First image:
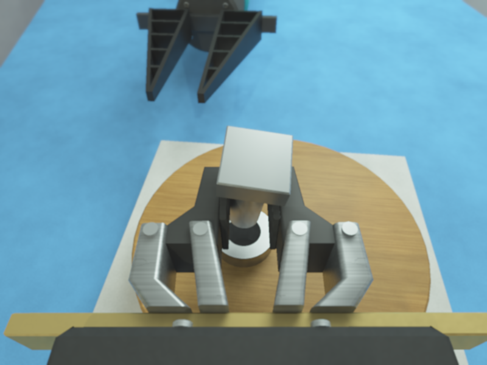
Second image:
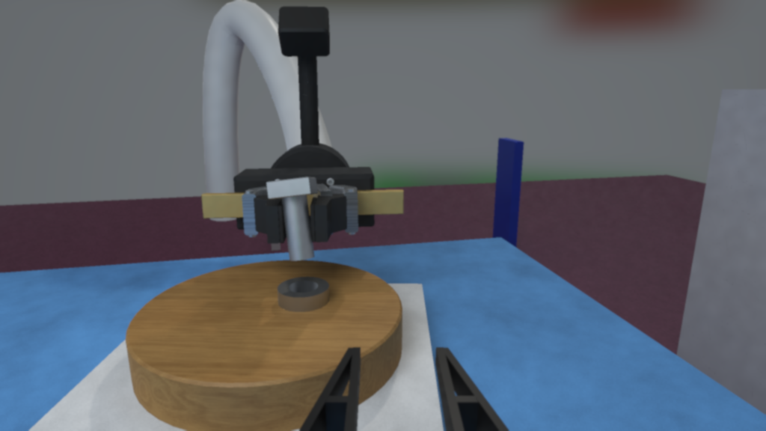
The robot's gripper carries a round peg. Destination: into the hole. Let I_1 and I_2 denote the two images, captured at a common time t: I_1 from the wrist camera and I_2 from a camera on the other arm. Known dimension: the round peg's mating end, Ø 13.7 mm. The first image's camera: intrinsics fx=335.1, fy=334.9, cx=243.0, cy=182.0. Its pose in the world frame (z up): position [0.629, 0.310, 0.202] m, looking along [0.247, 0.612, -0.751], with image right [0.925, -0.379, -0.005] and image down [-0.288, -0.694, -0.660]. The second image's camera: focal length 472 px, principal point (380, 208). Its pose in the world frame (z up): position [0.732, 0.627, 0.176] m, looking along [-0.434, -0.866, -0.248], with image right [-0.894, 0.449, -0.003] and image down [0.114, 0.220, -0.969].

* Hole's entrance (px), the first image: (243, 231)
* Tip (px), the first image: (243, 213)
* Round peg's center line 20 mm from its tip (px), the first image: (248, 192)
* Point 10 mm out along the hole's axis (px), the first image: (243, 218)
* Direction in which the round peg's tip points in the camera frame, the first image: [-0.10, 0.48, 0.87]
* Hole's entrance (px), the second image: (303, 286)
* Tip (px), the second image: (302, 258)
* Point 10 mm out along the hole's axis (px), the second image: (302, 269)
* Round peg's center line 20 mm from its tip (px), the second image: (297, 222)
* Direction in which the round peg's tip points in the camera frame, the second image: [0.12, 0.99, 0.04]
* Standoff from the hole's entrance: 16.1 mm
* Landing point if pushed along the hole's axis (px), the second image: (303, 285)
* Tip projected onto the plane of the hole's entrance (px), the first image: (243, 233)

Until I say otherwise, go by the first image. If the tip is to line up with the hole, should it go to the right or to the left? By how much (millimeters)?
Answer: 0.1 mm left

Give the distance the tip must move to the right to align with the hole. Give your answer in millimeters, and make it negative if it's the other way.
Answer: -0.1

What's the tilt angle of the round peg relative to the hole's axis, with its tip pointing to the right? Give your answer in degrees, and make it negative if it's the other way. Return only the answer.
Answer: -6

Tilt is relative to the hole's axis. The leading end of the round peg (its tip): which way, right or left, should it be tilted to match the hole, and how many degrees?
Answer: Right, 6°

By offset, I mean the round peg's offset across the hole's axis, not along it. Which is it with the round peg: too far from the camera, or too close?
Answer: Too close to the camera, 1.4 mm.

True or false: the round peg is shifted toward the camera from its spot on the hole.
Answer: True

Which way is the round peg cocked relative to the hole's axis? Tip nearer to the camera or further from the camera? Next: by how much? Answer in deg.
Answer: 12 degrees further

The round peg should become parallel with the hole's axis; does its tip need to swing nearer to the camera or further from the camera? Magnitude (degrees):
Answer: 12 degrees nearer

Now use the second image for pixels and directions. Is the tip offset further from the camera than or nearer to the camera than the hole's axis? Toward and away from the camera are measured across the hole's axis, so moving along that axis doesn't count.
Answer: Further

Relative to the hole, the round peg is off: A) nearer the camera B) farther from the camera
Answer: B
